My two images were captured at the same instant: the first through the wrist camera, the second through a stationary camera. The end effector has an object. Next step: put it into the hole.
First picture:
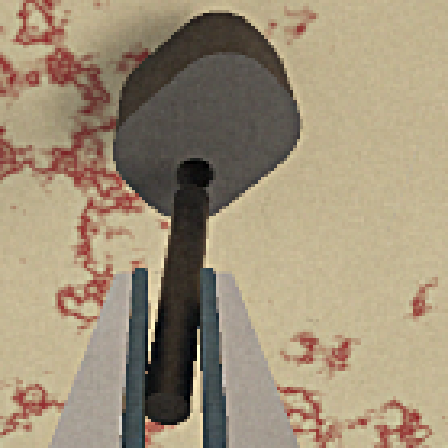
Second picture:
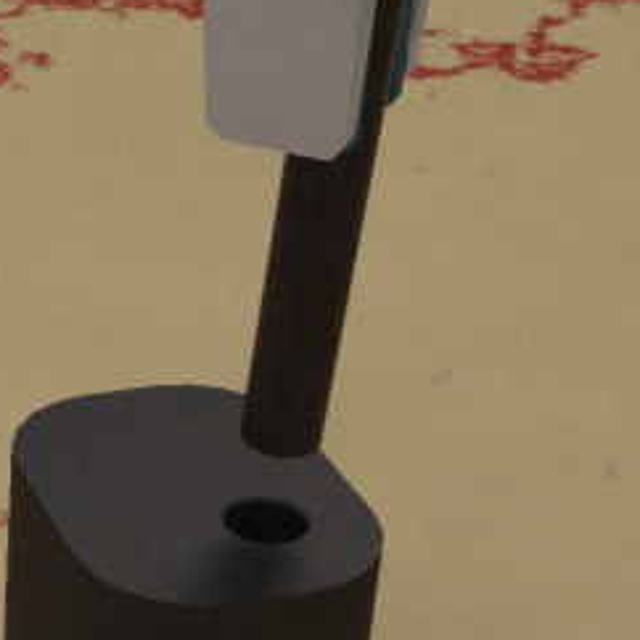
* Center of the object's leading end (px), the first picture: (192, 200)
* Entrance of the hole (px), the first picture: (194, 175)
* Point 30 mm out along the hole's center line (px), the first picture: (198, 252)
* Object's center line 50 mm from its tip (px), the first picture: (170, 380)
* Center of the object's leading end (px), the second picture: (280, 433)
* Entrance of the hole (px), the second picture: (266, 519)
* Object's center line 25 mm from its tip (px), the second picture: (324, 186)
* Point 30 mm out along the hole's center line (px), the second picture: (299, 215)
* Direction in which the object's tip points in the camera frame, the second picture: [-0.03, 0.79, 0.61]
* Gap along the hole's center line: 9.5 mm
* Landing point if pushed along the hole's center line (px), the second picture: (270, 525)
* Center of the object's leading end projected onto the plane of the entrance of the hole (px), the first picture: (191, 178)
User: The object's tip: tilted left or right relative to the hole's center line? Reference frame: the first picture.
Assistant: Right
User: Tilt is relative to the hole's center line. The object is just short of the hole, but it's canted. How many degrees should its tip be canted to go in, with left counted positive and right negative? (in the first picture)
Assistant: +5°
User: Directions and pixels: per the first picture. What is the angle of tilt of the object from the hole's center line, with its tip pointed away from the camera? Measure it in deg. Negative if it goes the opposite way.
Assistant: -4
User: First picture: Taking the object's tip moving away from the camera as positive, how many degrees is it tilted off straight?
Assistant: -4°
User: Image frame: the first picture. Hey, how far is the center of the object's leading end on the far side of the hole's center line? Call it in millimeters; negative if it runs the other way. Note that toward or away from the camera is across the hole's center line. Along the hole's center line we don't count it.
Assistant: 0.7
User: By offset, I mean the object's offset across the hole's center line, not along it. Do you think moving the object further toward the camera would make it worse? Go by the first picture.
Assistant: No
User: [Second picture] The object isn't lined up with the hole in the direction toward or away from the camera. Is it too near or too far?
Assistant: Too near
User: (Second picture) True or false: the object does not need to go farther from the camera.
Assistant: False
